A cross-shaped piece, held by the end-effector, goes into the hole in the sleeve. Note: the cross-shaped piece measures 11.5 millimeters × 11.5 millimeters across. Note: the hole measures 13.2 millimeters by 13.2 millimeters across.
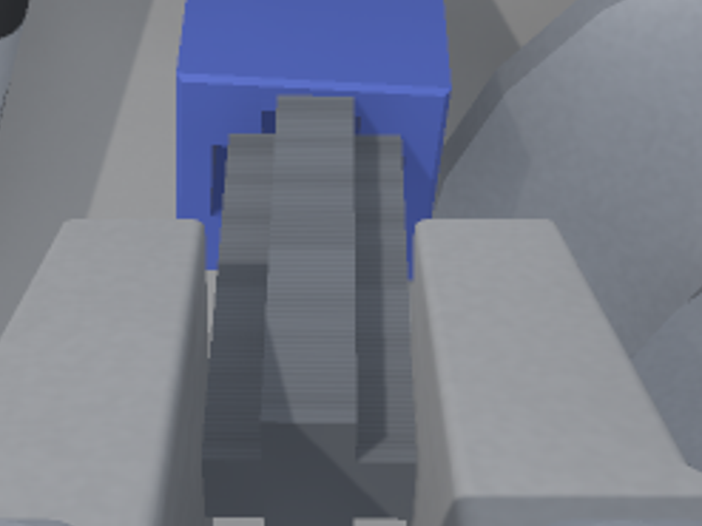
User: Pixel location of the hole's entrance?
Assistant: (306, 186)
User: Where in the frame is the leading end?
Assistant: (315, 162)
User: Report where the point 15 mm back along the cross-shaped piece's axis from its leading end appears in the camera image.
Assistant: (311, 325)
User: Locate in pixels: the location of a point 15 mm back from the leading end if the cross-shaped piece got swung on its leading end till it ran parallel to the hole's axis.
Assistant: (311, 325)
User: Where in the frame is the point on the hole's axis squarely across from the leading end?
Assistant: (306, 188)
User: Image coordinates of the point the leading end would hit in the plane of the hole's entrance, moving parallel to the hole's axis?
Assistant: (315, 160)
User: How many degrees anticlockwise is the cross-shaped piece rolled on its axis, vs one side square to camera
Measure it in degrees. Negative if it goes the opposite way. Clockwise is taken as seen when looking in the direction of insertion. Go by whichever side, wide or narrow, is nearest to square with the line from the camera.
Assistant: +1
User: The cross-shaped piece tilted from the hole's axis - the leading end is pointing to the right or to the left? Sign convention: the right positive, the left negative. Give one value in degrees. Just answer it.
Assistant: 0
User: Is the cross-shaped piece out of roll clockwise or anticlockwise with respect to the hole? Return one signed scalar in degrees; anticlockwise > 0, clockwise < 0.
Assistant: +3
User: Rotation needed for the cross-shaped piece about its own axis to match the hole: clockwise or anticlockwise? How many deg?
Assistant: 3° clockwise
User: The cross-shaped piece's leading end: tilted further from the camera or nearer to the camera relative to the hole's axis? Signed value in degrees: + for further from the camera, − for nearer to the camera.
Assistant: 0
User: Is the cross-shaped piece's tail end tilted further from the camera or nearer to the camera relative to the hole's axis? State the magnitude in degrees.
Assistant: 0°
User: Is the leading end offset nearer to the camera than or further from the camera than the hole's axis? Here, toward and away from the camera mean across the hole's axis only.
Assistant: Nearer
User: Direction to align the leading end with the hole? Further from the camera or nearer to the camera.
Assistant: Further
